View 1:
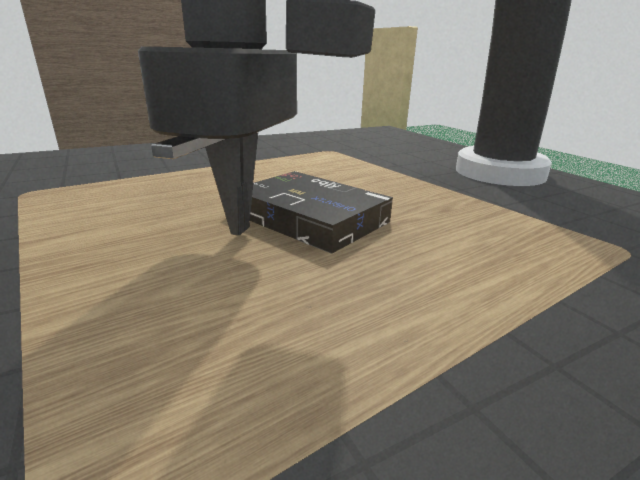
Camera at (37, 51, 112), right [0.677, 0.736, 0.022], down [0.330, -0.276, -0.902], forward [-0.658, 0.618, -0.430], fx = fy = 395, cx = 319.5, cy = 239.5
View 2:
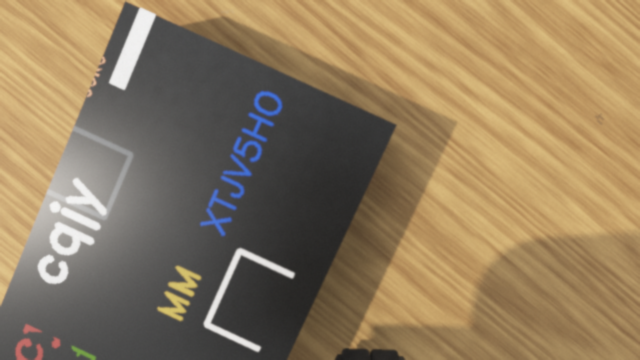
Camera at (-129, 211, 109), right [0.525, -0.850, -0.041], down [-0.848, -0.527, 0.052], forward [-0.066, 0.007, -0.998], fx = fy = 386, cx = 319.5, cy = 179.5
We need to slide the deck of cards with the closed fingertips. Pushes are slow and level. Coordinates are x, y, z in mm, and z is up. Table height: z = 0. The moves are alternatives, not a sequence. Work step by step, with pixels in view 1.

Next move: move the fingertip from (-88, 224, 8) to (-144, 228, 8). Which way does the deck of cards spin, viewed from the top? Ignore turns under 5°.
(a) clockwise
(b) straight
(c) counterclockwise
Center of mass: (310, 205)
Path: (389, 247) to (328, 218)
Looking along the push, its line passes 2 mm left of the center of mass.
That leaves almost no lever to turn it.
Answer: b

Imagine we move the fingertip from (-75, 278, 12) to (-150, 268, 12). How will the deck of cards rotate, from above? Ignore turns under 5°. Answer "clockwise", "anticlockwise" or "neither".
Center of mass: (310, 205)
Path: (457, 225) to (361, 197)
Looking along the push, its line passes 34 mm right of the center of mass.
Pushing on the right turns it counterclockwise.
Answer: anticlockwise

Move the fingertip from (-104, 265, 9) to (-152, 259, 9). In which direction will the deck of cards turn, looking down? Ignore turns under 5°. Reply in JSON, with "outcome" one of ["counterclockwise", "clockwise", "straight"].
Center of mass: (310, 205)
Path: (407, 220) to (351, 203)
Looking along the push, its line passes 25 mm right of the center of mass.
Pushing on the right turns it counterclockwise.
Answer: {"outcome": "counterclockwise"}
